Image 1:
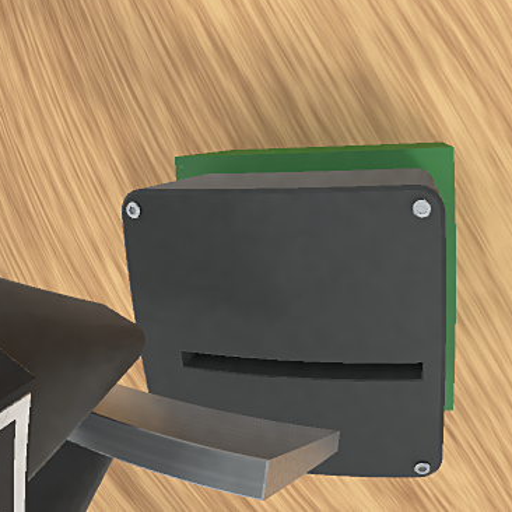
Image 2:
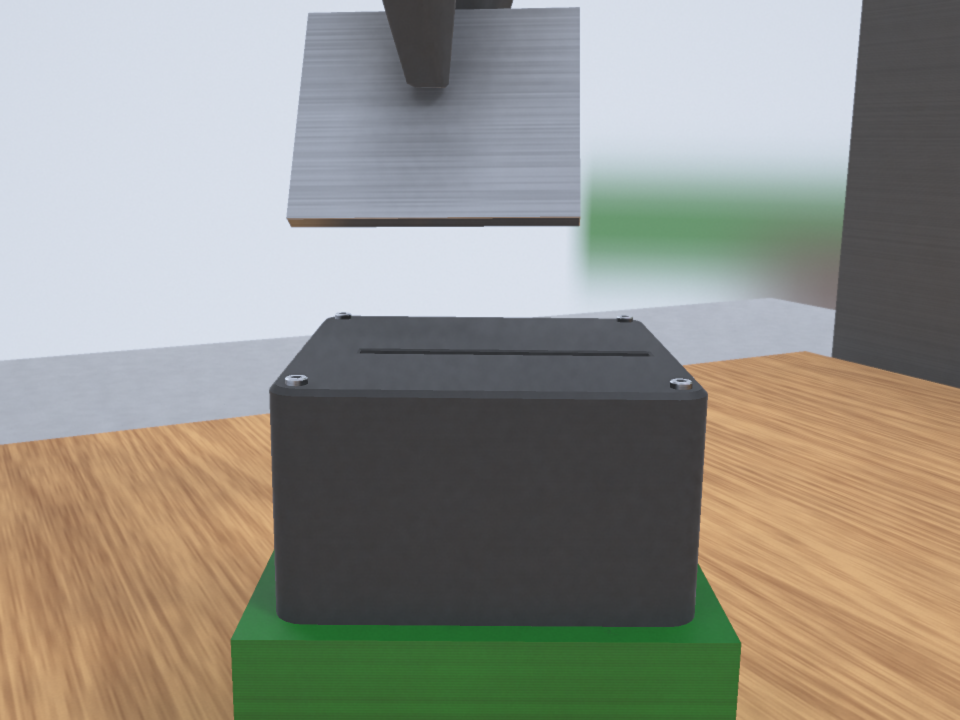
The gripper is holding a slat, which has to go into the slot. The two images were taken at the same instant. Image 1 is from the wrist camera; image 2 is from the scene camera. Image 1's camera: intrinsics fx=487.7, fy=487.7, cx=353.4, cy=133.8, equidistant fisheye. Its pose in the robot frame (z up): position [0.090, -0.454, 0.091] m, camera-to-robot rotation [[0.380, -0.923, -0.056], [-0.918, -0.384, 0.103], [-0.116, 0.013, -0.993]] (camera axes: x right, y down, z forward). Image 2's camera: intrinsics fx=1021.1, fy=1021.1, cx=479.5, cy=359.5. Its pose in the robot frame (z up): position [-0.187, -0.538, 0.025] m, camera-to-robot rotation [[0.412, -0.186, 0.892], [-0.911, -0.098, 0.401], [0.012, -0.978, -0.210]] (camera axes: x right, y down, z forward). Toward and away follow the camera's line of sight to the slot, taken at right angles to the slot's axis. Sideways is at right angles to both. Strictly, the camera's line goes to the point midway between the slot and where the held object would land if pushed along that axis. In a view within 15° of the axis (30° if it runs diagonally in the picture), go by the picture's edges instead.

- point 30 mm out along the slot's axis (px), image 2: (507,218)
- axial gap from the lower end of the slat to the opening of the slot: 28.8 mm

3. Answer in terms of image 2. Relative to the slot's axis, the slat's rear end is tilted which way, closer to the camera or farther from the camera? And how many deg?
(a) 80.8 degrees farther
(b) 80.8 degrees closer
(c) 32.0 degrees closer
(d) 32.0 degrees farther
d

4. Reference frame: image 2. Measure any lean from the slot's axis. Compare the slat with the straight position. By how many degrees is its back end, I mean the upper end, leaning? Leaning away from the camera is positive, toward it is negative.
+32.0°
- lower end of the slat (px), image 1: (190,413)
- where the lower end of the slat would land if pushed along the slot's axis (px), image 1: (234,359)
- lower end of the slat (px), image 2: (432,222)
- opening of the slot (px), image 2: (505,352)

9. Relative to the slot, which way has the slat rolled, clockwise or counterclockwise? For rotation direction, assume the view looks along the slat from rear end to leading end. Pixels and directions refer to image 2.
clockwise
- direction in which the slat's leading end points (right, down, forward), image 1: [0.10, 0.52, 0.85]

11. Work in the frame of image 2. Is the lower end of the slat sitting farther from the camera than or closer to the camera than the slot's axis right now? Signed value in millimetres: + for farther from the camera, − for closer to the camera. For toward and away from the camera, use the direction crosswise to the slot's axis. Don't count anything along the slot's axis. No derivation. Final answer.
1.9

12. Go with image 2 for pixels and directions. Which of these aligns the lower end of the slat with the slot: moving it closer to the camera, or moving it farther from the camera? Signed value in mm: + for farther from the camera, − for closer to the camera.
-1.9

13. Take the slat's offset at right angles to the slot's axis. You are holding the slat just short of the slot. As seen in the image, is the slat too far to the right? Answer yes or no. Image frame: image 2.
No

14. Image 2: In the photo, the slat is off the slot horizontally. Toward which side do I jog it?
The right side
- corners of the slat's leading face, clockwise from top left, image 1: (76,370), (340,430), (337,451), (72,386)

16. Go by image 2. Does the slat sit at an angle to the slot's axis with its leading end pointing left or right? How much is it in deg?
left, 1.5 degrees

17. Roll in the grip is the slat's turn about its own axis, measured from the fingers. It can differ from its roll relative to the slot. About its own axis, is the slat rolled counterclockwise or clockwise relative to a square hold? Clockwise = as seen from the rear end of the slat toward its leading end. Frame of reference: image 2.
counterclockwise
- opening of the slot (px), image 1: (294,369)
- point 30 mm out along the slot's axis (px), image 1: (262,433)
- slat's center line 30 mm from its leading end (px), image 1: (119,410)
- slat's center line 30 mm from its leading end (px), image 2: (438,106)
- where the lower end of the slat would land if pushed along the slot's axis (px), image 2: (432,349)
